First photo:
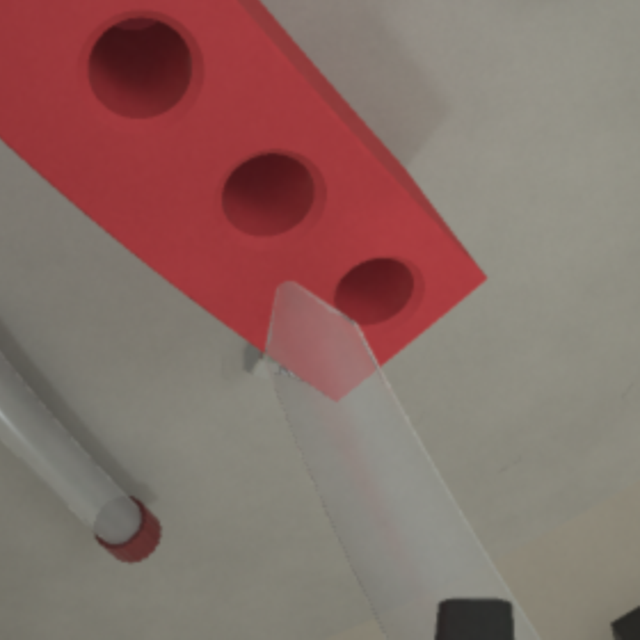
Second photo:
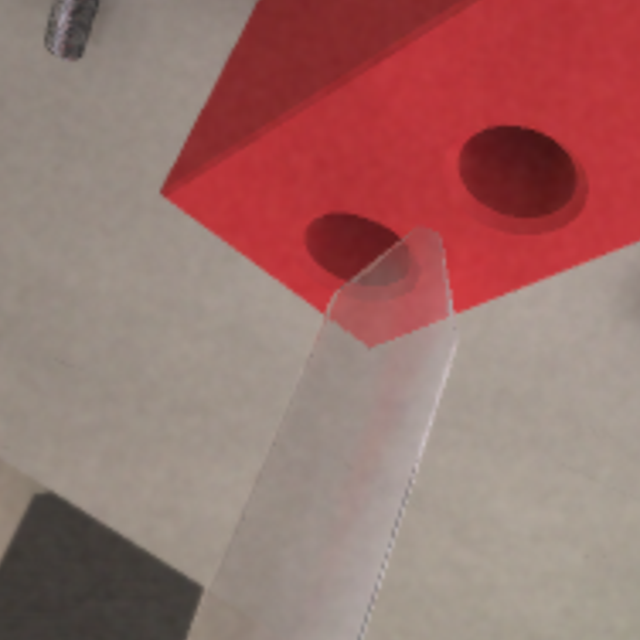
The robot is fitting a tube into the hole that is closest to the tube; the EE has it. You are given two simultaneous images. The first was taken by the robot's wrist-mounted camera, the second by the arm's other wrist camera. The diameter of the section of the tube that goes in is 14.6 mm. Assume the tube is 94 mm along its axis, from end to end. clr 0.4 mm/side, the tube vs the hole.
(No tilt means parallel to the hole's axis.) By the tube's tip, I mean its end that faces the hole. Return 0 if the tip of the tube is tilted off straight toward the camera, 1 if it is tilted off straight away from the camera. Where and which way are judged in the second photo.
0
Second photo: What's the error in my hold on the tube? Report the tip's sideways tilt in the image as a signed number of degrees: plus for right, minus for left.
4°
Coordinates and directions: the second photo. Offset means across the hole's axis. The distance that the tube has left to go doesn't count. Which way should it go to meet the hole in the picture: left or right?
Right
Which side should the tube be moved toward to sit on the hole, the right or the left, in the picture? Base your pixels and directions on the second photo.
right
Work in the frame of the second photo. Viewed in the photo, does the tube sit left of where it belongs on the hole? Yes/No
Yes
